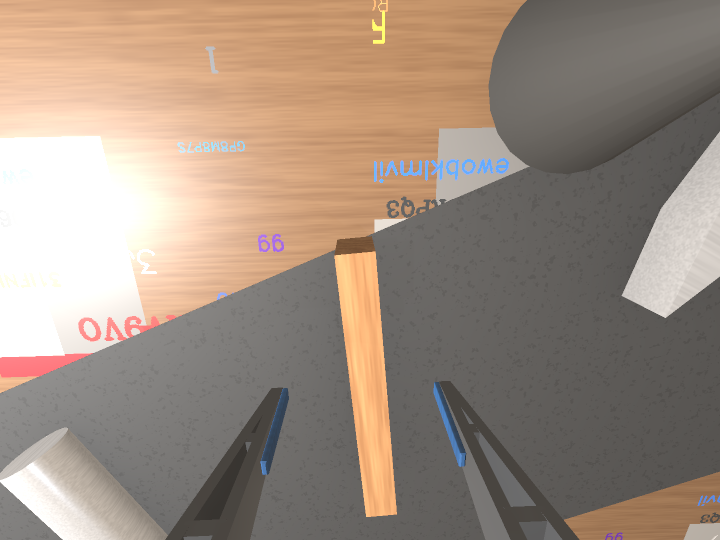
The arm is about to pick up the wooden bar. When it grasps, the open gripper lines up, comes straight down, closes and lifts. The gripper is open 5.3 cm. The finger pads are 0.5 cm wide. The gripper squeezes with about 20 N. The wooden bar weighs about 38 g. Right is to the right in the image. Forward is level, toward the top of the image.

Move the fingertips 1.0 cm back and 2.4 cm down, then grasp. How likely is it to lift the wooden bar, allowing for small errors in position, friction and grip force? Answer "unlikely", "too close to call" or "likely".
too close to call
